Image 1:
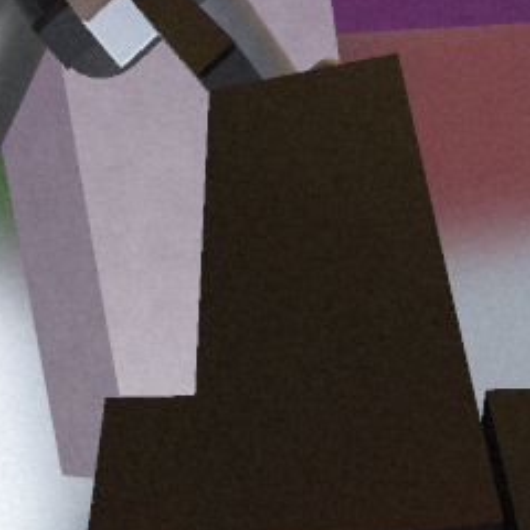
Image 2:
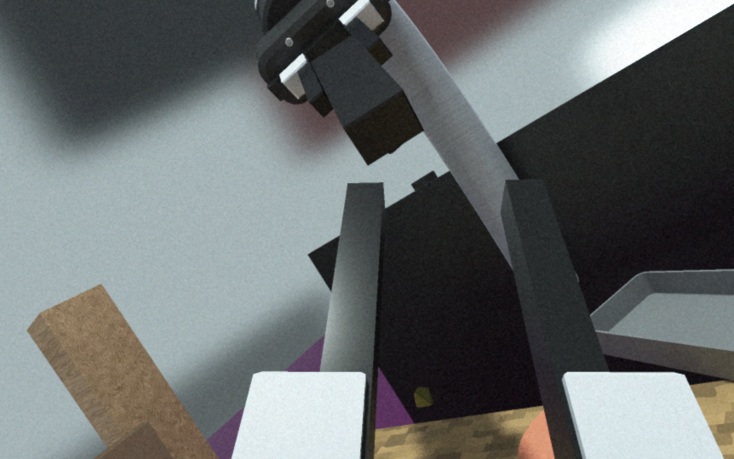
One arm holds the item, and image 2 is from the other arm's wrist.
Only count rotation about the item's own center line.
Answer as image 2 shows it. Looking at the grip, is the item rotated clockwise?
yes

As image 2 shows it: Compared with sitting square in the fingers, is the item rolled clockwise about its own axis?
yes

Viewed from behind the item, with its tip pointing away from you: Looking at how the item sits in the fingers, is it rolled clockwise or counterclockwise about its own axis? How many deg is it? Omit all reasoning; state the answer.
counterclockwise, 10 degrees

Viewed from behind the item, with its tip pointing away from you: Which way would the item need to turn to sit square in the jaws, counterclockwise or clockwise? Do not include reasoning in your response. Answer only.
clockwise
